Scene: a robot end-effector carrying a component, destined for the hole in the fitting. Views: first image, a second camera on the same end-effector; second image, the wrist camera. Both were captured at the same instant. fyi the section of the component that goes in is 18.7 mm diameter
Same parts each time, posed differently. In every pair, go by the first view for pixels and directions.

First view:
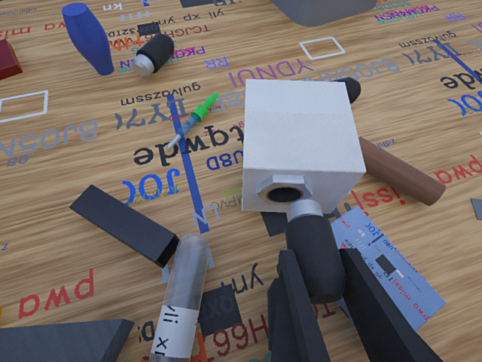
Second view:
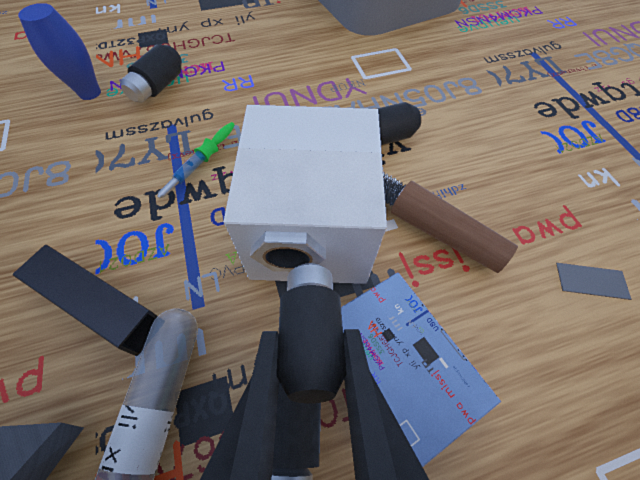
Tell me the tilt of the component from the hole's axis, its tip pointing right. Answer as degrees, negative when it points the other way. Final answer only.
-5.8

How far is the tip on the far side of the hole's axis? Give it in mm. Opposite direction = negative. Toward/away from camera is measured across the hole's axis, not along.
2

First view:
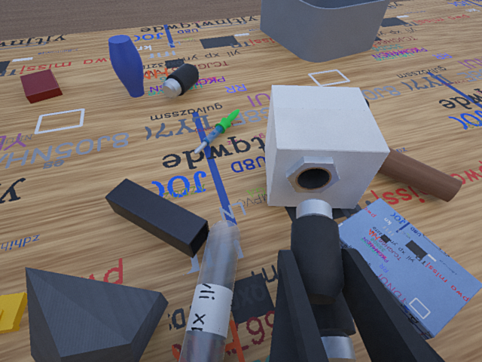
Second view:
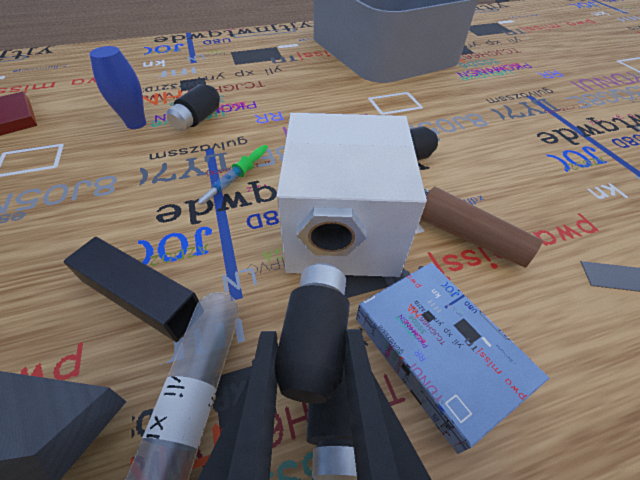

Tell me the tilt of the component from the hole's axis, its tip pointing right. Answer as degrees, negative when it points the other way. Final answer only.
6.5

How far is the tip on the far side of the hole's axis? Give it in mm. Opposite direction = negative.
-1

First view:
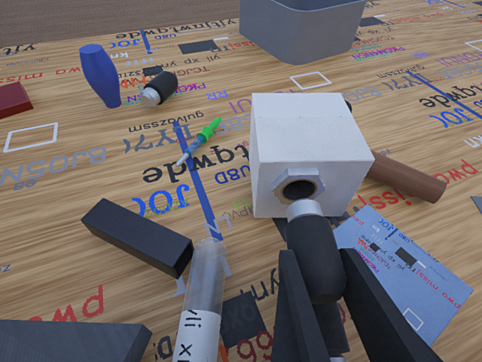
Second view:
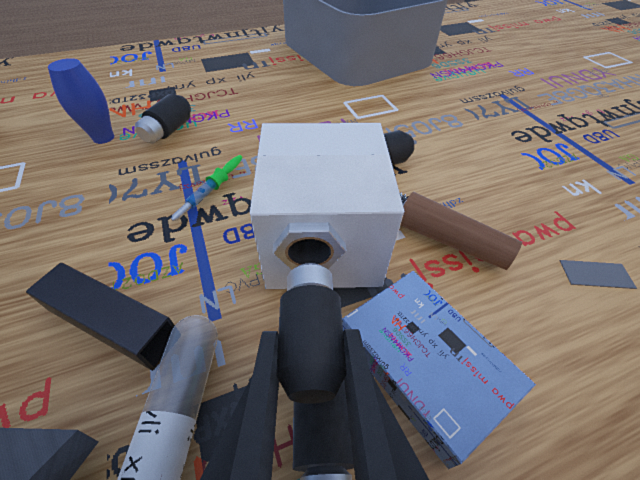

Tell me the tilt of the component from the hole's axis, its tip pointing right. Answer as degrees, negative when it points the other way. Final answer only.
0.0

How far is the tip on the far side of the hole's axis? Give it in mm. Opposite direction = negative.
0

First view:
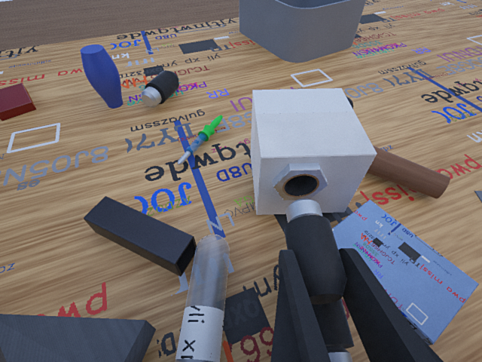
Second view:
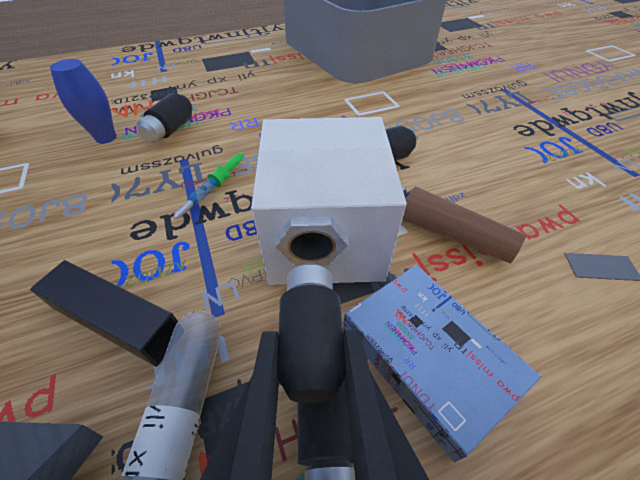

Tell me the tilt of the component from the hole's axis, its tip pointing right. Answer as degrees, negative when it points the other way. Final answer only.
-0.2

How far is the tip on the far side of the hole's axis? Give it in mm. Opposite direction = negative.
2

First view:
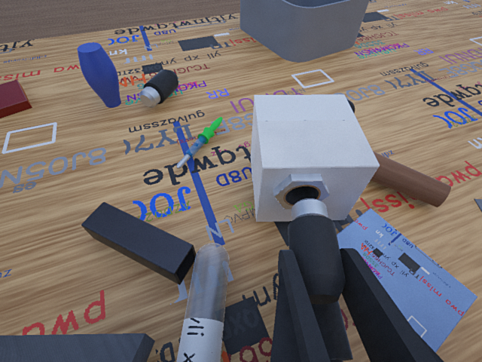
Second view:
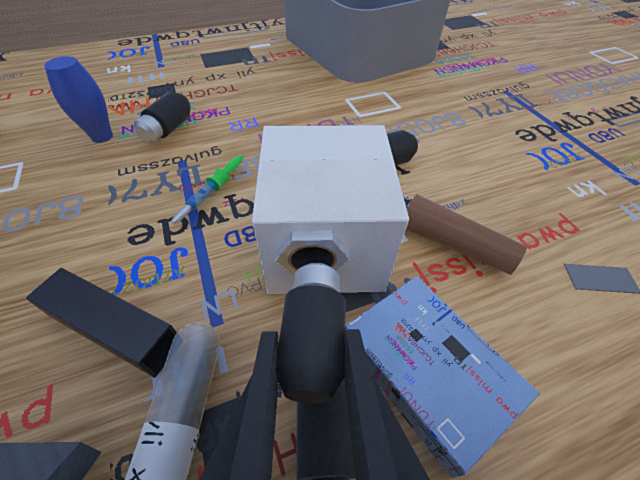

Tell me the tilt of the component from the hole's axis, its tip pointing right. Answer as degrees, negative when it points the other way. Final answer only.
5.1

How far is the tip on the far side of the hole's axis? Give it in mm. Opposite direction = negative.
-1

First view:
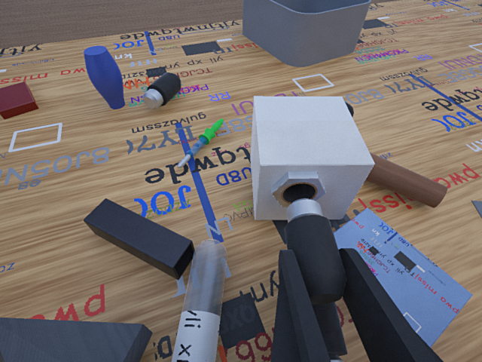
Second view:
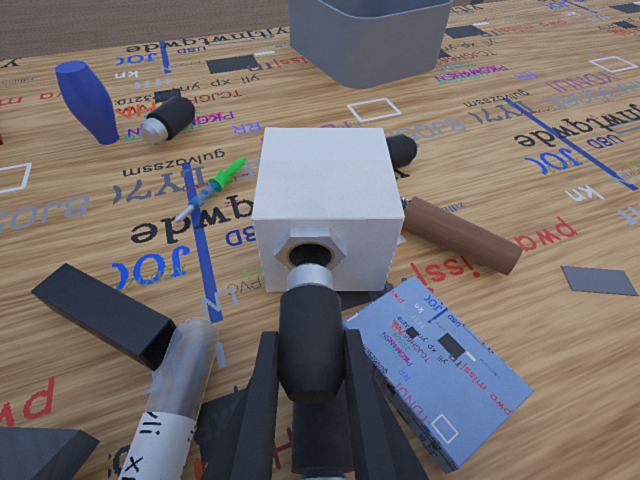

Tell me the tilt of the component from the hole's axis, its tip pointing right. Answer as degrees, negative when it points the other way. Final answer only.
-0.8

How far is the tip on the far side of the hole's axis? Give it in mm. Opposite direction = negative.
-2
